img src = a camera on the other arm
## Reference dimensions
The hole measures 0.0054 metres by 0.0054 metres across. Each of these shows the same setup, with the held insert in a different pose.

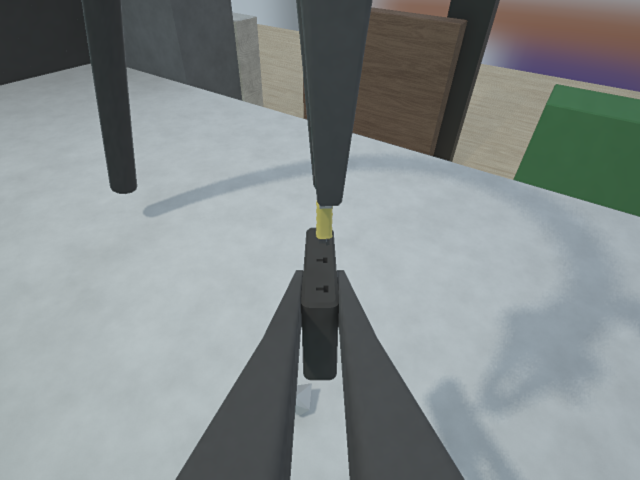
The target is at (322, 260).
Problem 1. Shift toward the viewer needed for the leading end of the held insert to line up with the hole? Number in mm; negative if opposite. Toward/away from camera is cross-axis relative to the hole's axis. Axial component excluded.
-3.1
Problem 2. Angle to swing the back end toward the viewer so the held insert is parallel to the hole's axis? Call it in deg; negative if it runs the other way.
-8.1
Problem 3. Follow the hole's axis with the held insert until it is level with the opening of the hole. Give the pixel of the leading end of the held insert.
(323, 263)
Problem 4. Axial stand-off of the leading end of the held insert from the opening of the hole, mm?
11.6 mm

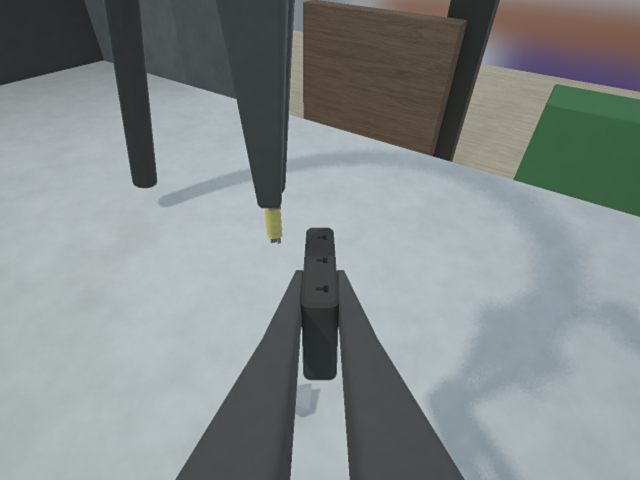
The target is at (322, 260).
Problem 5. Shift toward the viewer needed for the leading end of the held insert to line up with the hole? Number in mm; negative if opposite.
7.6
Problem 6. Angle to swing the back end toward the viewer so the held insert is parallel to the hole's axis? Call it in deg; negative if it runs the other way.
-9.4
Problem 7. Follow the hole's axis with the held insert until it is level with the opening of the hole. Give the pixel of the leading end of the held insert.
(276, 254)
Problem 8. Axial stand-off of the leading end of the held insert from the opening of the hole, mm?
7.2 mm

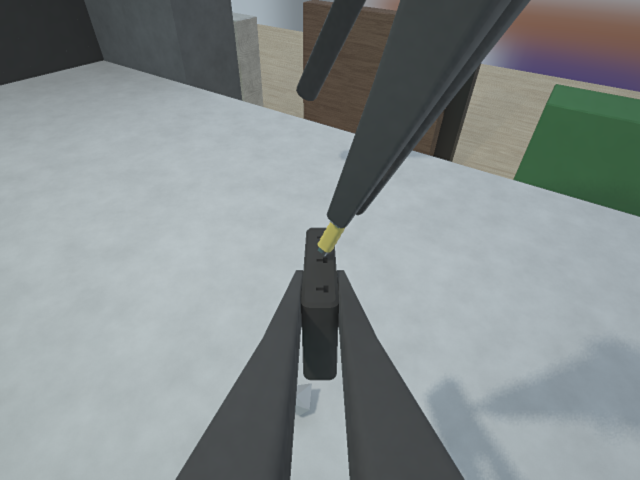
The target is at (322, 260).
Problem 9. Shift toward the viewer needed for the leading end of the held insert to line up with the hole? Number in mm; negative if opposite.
1.6
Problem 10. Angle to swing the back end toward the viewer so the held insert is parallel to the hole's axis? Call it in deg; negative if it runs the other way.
-14.2
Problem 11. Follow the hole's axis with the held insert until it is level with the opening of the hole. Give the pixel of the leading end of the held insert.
(322, 258)
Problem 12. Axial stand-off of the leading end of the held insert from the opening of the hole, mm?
3.5 mm

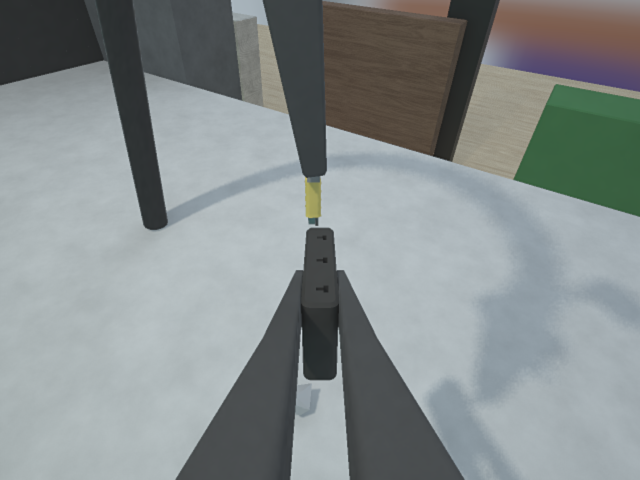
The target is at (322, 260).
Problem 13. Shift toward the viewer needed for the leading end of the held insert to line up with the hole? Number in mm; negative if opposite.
-0.4
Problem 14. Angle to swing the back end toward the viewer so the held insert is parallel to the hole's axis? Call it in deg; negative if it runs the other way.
0.0
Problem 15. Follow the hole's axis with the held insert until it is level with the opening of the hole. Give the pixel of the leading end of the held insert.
(313, 260)
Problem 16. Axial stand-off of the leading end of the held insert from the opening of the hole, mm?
20.2 mm

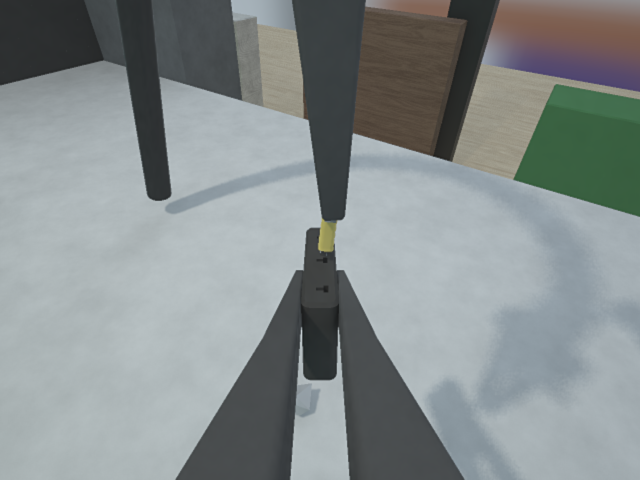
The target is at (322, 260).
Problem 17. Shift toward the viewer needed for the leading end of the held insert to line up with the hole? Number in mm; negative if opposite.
0.9
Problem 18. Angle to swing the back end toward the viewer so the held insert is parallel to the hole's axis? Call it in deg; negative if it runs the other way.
-5.3
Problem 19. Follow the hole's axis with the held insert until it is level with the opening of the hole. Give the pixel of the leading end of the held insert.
(324, 259)
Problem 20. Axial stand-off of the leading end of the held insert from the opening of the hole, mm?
2.4 mm

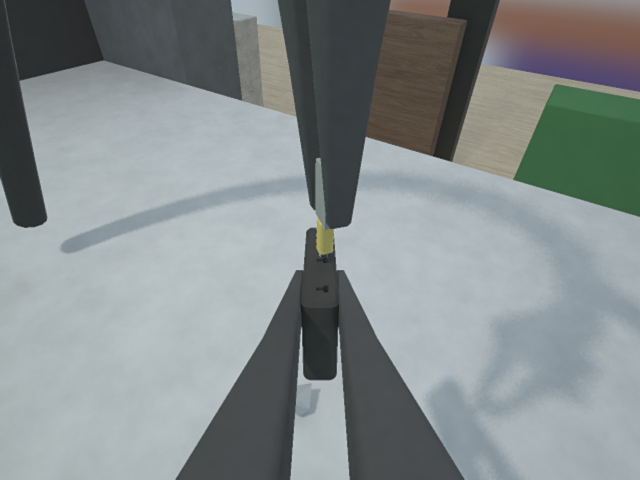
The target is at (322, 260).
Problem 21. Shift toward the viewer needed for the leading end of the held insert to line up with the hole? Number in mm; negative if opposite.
0.1
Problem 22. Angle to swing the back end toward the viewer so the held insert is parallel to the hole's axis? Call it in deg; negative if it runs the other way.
-14.3
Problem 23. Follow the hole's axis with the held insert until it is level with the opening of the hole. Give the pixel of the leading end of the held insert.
(324, 260)
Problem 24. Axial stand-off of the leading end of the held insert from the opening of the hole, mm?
2.5 mm

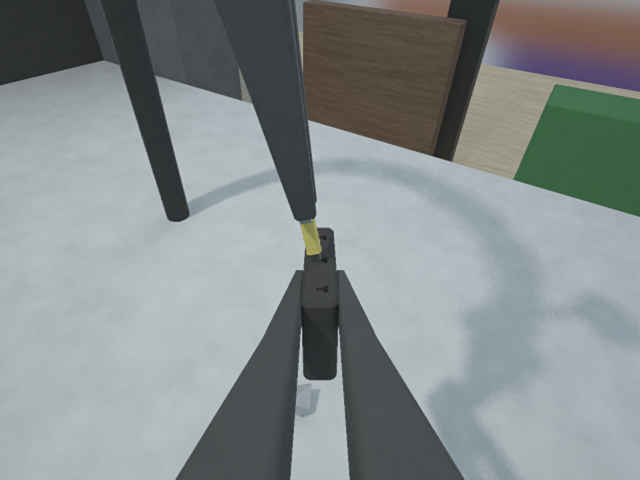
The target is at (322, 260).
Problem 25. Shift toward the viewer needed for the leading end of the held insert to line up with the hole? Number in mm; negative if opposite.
-0.1
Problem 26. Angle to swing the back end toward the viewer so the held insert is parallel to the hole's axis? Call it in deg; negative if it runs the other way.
1.3
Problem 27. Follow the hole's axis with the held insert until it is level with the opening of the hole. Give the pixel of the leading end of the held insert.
(315, 260)
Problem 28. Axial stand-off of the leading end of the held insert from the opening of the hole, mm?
0.6 mm

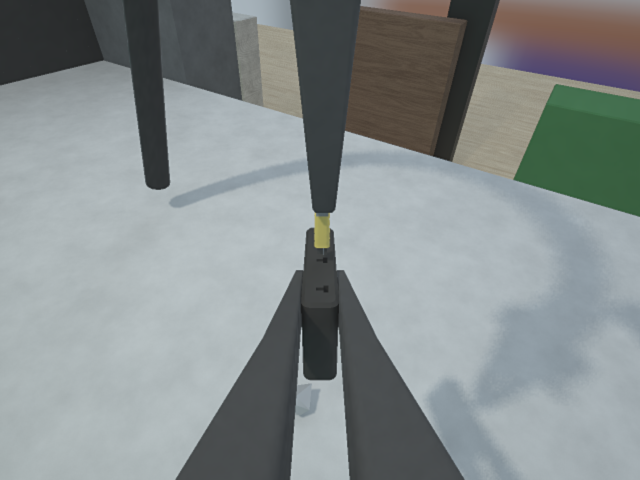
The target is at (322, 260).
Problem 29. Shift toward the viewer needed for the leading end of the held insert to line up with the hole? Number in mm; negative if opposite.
0.0
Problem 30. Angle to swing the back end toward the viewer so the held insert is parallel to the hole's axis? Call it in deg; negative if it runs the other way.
0.0
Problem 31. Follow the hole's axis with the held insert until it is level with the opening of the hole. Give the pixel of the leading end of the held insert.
(322, 260)
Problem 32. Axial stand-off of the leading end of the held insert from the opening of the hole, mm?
4.1 mm
